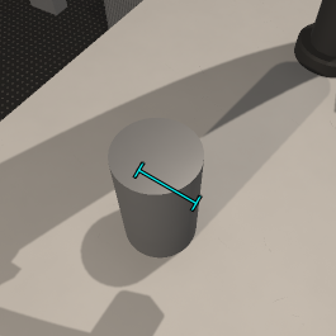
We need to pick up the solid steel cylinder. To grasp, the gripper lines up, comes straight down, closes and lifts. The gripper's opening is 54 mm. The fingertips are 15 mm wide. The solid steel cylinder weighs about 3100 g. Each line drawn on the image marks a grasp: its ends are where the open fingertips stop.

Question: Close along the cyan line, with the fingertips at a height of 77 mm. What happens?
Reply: A finger hits the solid steel cylinder on the way in.
